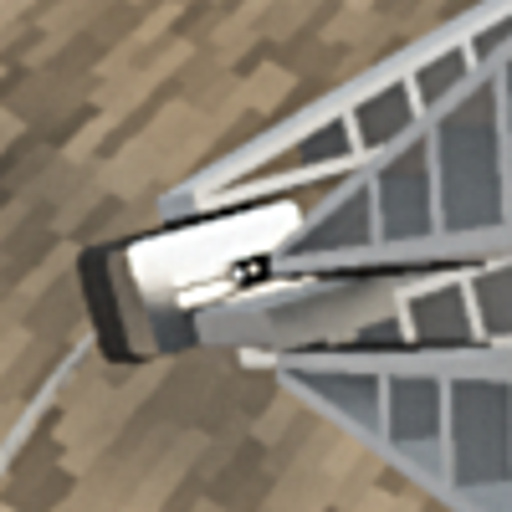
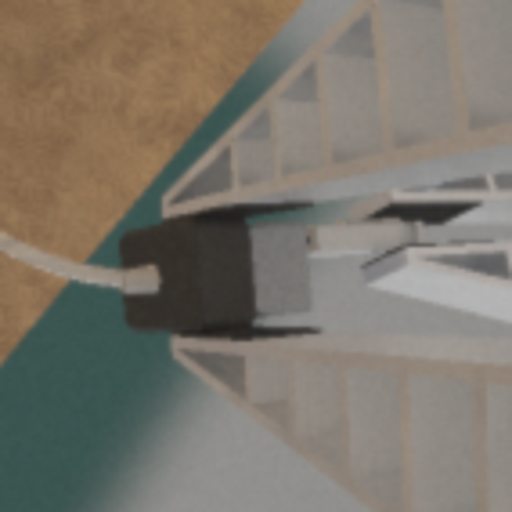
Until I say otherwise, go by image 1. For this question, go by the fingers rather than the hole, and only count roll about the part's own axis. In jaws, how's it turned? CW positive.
-13°

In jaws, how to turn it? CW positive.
+13°

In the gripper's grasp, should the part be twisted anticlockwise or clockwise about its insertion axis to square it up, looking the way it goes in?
Clockwise

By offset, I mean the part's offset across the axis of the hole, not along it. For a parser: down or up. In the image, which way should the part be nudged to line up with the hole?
up

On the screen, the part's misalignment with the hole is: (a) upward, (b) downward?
(b) downward

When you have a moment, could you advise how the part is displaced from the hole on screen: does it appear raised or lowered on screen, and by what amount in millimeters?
Lowered, 5 mm
